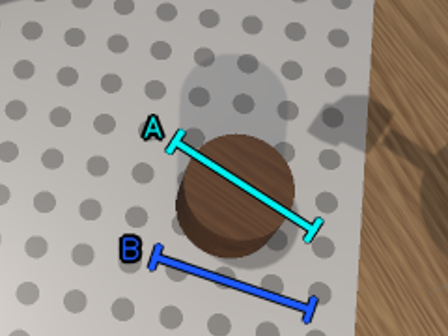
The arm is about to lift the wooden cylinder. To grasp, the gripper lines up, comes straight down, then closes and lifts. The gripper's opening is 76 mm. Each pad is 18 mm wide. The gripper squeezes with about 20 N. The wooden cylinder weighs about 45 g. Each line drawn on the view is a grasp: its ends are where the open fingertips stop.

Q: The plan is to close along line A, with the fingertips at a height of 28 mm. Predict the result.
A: It's held firmly, and lifts cleanly.
